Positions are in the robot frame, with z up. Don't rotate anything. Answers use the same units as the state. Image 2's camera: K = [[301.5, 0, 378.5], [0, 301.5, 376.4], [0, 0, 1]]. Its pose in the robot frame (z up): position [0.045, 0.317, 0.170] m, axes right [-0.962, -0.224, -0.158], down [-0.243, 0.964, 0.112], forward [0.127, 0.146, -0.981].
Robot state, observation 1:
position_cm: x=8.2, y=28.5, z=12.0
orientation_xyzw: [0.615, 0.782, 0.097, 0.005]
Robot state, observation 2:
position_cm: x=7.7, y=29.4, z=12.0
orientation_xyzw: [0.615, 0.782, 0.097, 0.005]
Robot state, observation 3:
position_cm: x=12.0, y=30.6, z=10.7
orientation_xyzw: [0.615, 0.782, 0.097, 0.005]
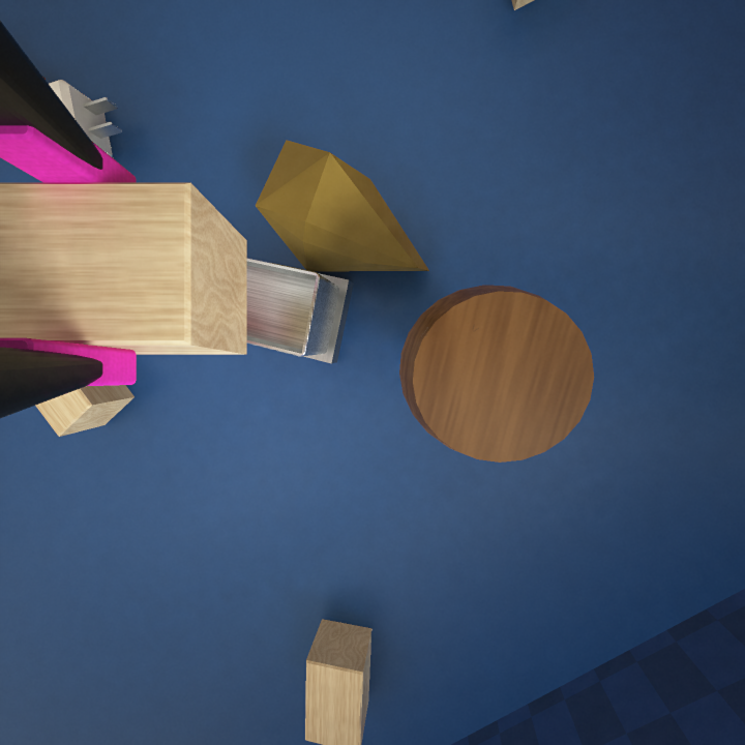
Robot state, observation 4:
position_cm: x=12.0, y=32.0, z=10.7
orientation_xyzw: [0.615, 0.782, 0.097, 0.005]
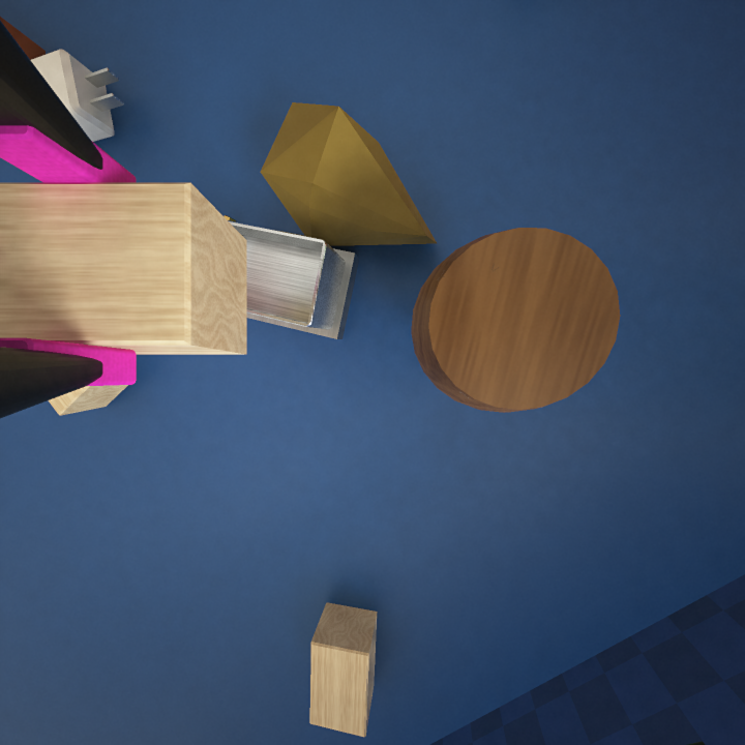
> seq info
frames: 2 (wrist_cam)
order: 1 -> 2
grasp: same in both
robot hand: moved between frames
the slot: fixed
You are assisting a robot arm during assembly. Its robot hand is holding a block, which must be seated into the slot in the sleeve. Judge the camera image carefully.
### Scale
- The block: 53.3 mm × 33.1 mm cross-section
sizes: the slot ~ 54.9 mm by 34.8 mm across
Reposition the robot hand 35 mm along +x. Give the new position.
x=15.5, y=32.0, z=10.7
